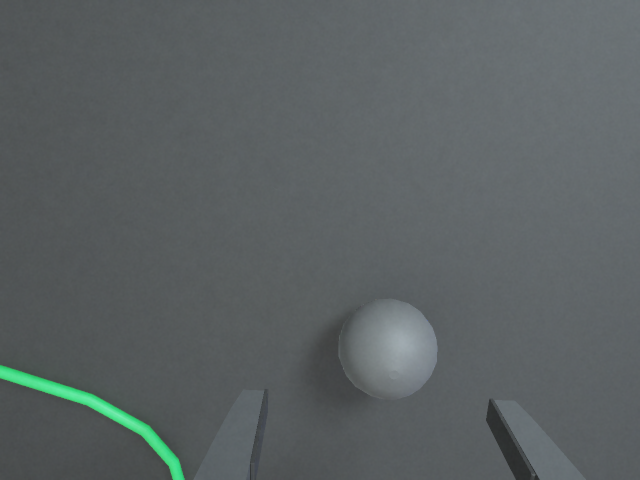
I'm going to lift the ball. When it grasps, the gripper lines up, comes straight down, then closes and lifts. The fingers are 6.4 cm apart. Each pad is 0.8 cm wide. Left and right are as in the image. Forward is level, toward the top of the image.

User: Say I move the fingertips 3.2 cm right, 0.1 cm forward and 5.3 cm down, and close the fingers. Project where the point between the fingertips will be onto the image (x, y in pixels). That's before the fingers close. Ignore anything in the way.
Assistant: (443, 322)

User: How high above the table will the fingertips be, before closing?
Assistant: 2.2 cm

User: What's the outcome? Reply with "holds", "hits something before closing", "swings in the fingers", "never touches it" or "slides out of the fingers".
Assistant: hits something before closing
